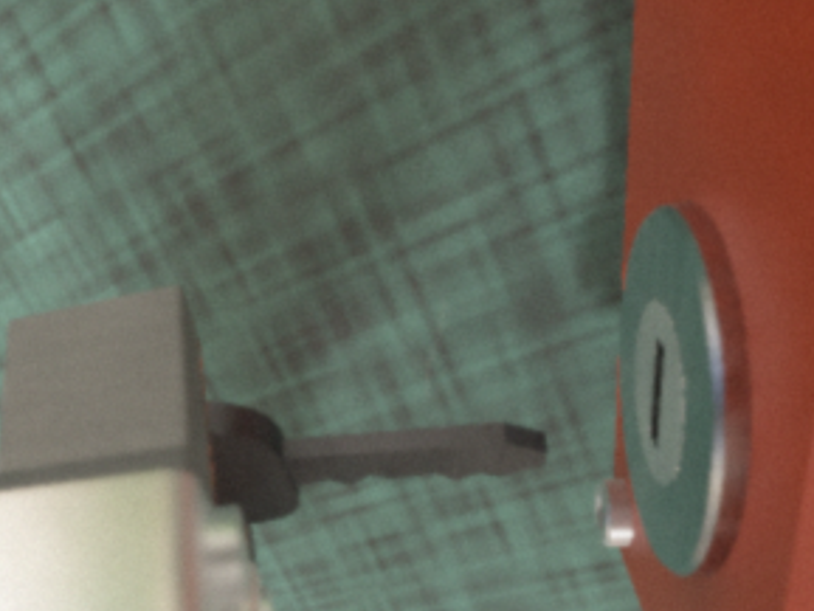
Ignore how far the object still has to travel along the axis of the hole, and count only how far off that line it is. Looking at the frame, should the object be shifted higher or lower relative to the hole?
Higher

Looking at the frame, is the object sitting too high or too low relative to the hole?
Too low

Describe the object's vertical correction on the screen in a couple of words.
Move it up
